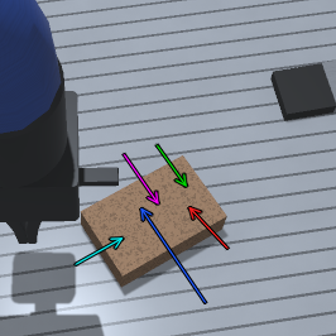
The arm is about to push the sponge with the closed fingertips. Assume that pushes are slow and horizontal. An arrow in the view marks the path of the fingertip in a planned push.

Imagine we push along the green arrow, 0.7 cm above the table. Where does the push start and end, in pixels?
From (157, 145) to (185, 185)

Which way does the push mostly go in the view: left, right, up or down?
down

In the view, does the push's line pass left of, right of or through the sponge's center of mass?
Right of it

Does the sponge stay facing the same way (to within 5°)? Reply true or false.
false
